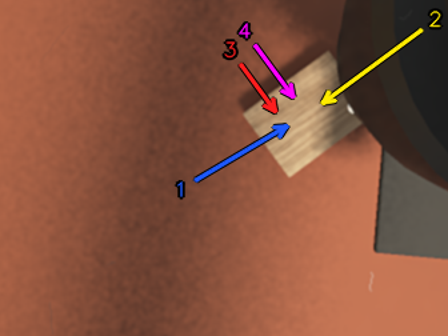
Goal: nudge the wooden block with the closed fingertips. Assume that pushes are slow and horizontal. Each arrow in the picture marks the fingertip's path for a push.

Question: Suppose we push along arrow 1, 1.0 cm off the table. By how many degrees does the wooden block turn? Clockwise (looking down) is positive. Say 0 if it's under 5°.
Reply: 0
